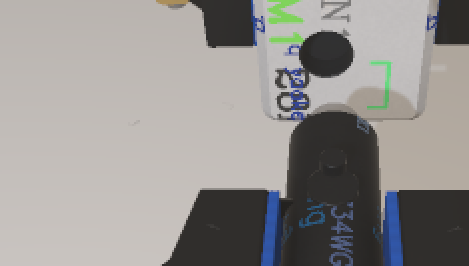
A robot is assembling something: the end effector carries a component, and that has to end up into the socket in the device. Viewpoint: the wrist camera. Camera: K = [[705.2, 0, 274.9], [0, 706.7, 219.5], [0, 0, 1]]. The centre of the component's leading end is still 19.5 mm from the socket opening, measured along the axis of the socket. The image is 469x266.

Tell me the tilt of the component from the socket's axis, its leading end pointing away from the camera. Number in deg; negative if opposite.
-2.7

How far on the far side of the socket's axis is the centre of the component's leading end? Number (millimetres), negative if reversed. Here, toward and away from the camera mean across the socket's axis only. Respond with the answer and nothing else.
-0.2
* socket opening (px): (326, 55)
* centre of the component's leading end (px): (334, 121)
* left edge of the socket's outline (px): (300, 55)
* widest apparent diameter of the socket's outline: 52 px
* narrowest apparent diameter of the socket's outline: 44 px
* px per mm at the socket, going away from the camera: 4.7
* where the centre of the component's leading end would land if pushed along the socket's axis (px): (335, 54)
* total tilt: 2.7°
